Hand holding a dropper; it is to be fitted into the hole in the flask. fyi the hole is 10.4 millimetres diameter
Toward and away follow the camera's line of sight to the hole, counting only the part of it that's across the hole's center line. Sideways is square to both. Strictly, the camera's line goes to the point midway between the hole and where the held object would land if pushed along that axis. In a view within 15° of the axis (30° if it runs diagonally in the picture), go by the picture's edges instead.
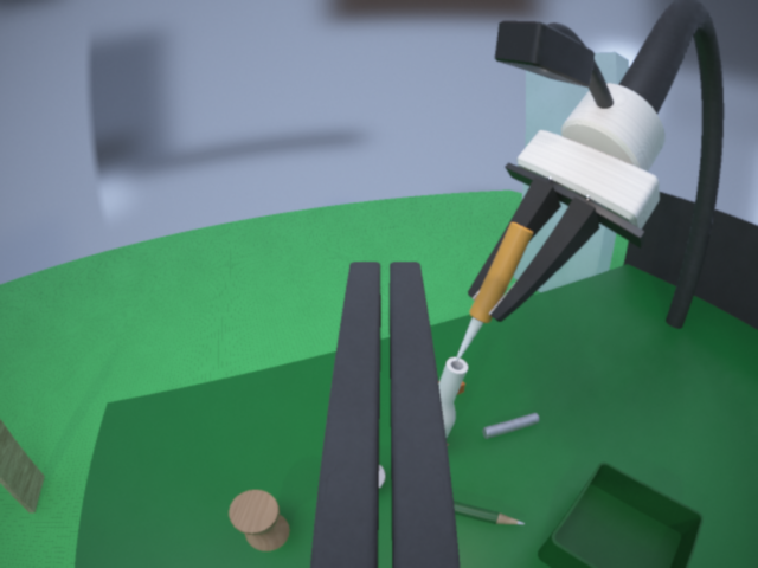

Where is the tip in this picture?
(457, 359)
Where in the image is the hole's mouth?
(457, 365)
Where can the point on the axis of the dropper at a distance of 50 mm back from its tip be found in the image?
(487, 302)
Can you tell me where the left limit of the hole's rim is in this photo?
(450, 363)
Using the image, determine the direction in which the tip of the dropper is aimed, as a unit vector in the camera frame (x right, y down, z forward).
[-0.34, 0.87, 0.35]
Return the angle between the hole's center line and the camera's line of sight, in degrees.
47°
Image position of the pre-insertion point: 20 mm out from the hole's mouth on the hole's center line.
(464, 346)
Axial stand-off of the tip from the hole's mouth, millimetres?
6 mm
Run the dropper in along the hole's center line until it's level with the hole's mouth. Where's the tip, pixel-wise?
(454, 365)
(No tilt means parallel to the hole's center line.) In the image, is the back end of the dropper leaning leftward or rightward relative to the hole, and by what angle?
Rightward, 7°
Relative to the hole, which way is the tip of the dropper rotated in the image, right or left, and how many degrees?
Left, 7 degrees
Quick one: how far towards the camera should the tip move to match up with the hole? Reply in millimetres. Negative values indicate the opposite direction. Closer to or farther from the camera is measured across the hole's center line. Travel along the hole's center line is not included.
-1
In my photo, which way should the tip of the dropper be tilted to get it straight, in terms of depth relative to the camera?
Away from the camera
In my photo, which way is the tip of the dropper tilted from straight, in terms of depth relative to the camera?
Toward the camera
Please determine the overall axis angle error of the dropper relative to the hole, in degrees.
18°
